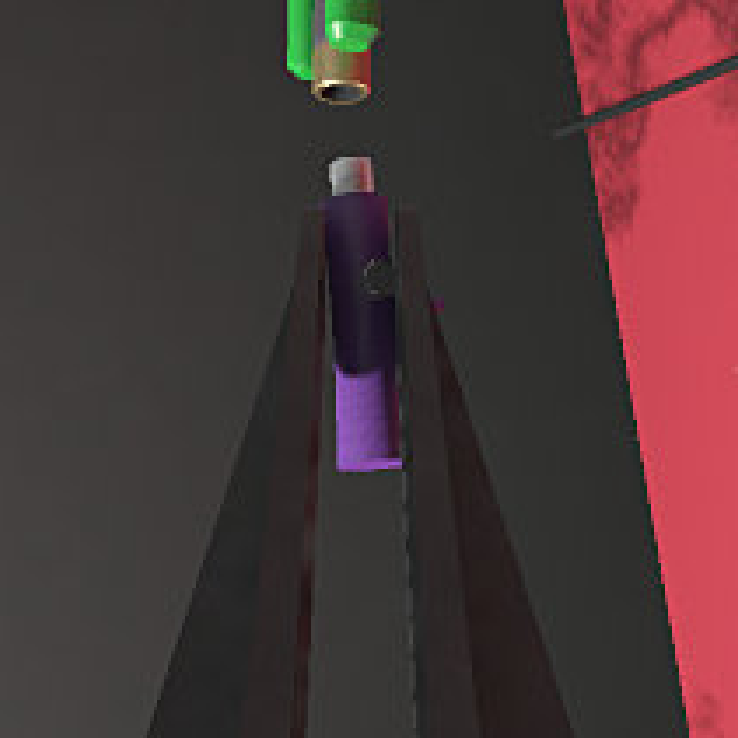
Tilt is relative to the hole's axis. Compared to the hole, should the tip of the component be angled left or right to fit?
Right.

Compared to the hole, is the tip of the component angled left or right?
Left.

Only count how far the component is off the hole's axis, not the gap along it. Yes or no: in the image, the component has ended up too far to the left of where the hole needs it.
No

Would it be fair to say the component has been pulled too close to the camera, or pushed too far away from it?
pulled
